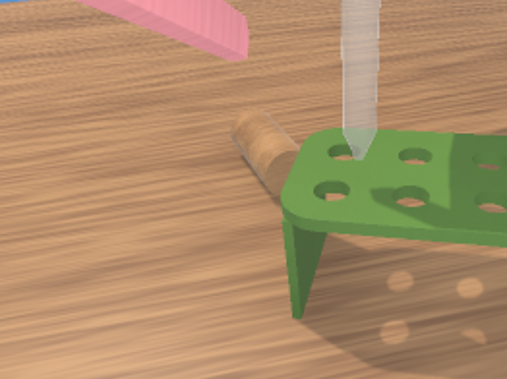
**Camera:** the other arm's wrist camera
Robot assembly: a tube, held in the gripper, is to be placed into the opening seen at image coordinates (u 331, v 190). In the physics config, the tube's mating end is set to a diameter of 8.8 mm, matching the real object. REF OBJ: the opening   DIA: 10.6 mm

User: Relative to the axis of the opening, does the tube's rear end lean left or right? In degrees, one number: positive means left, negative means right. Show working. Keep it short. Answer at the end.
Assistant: Tip at (359, 158)
30 mm back along its center line: (360, 49)
If it were straight, that would be at (359, 48)
The difference has a component of 0.5 px right
At about 4.16 px/mm, that's 0.5 / 4.16 = 0.1 mm
Its rear end leans asin(0.1 / 30) = 0° that way
Answer: 0

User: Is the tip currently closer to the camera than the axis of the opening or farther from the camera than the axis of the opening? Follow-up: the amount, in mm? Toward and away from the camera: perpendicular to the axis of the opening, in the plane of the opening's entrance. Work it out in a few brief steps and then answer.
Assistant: Tip at (359, 158), opening at (331, 190)
Gap along the axis ≈ 8.7 mm
Pushed straight in, it lands at (359, 184)
Its miss has a component of 4.8 px farther from the camera
Scale that way ≈ 1.91 px/mm
Offset = 4.8 / 1.91 = 2.5 mm
Answer: 2.5 mm farther
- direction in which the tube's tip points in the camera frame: [0.03, 0.76, 0.65]
